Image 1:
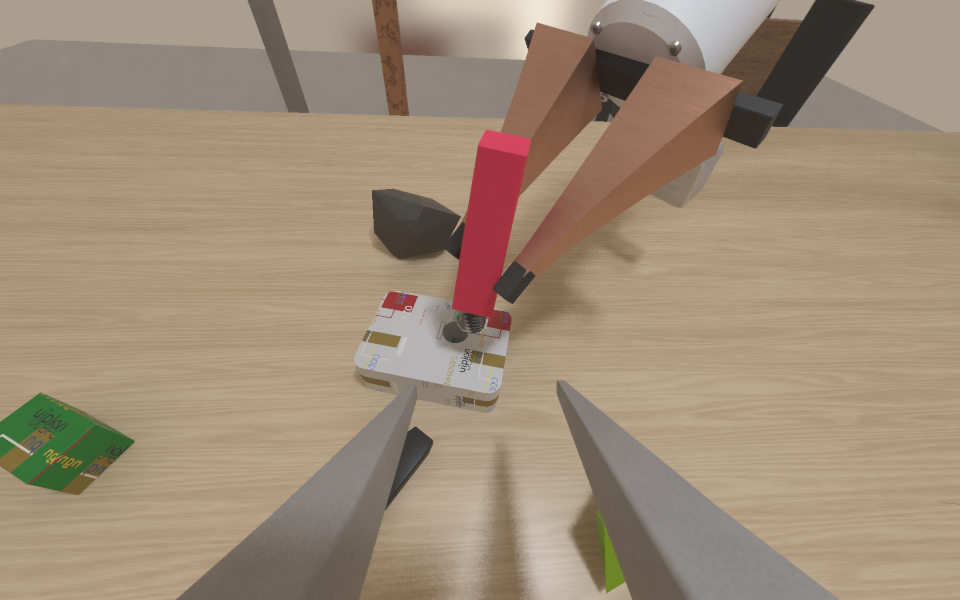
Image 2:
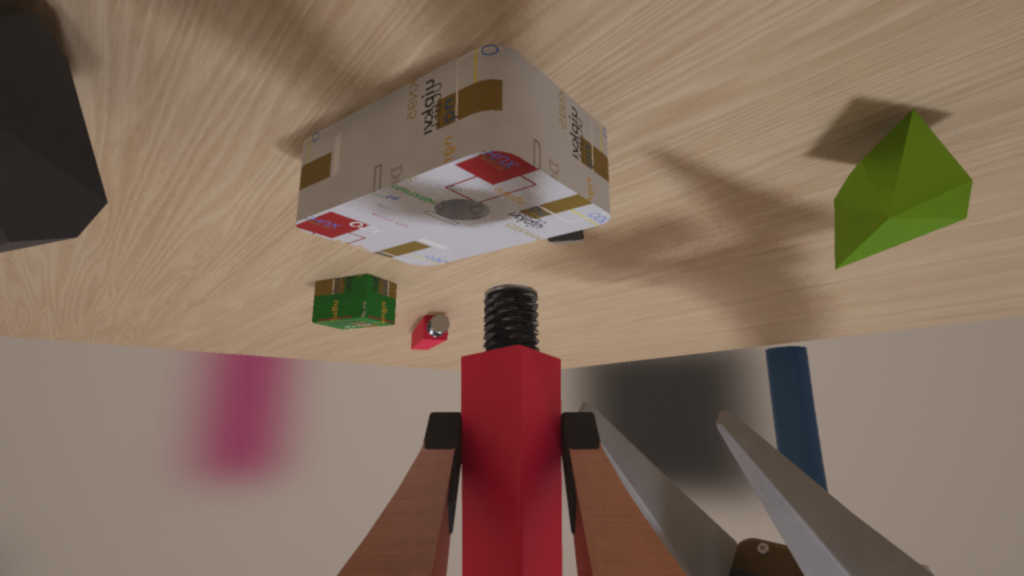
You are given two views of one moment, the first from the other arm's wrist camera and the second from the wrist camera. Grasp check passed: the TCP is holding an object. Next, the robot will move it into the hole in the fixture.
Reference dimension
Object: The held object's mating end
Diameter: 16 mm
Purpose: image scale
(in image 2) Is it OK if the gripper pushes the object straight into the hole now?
No. Swing the object's rear end 7.1° away from the viewer, pivoting on its leading end. Move the object 15 mm to the left. Then push it straight in.
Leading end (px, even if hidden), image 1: (470, 323)
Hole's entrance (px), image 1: (455, 331)
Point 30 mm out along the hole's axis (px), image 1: (455, 301)
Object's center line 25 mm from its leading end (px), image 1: (476, 291)
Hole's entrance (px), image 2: (462, 210)
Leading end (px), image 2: (511, 293)
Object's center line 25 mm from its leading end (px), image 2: (511, 379)
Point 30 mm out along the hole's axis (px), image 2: (460, 308)
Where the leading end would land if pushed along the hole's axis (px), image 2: (511, 211)
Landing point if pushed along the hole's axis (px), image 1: (469, 347)
